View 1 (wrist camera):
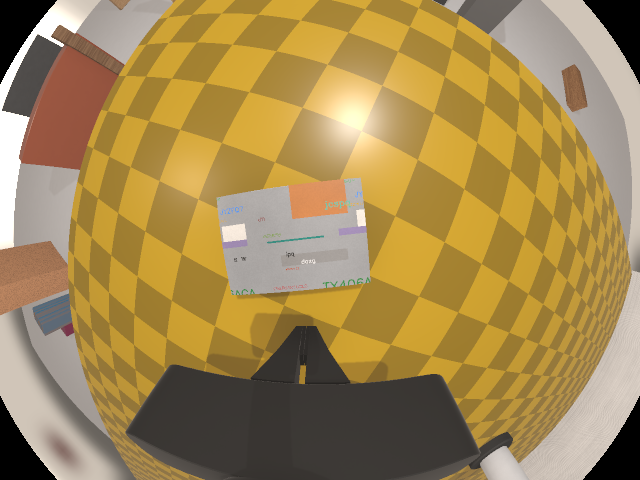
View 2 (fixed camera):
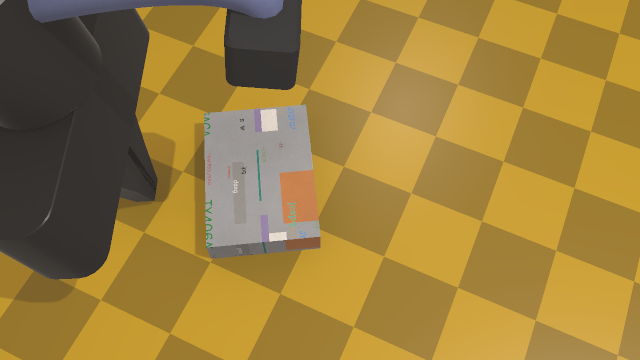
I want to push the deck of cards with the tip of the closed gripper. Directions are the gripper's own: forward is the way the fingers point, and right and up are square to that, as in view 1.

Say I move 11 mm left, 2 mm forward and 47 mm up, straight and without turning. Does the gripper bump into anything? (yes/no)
yes

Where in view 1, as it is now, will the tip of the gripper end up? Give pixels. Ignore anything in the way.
(285, 267)

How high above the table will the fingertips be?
10 mm
